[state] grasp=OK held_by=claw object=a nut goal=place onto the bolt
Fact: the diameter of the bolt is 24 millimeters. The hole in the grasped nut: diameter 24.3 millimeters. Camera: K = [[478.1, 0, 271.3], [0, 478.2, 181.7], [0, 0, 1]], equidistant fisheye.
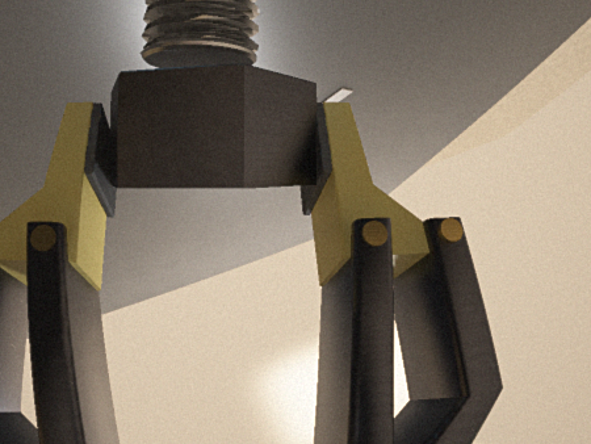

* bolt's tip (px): (199, 62)
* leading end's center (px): (208, 85)
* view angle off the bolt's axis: 77°
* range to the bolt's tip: 9.7 cm
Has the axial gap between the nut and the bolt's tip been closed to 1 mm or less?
no
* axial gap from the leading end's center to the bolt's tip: 4.1 mm
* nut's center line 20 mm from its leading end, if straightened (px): (205, 183)
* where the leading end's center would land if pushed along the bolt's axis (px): (208, 66)
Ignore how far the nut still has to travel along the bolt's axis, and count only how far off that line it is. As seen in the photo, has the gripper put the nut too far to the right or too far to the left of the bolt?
It has put it too far to the right.
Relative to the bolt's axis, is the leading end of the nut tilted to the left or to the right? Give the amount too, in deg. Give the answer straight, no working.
left, 1°
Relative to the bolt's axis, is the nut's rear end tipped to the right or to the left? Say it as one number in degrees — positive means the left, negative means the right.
-1
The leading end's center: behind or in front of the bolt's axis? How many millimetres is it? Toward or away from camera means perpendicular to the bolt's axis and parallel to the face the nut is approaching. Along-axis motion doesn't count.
behind, 3.5 mm
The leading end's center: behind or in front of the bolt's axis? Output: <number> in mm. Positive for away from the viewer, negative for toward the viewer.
3.5
